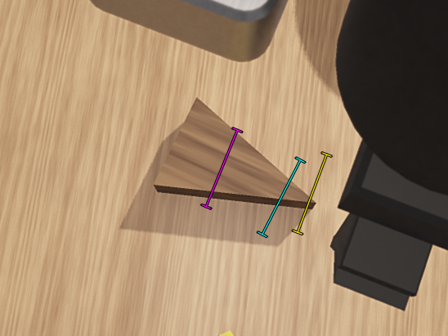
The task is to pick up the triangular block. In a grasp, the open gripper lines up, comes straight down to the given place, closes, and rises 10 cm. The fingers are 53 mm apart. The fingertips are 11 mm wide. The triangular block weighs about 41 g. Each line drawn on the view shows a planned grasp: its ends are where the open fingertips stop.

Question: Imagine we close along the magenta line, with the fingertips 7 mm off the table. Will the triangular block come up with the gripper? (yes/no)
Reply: yes
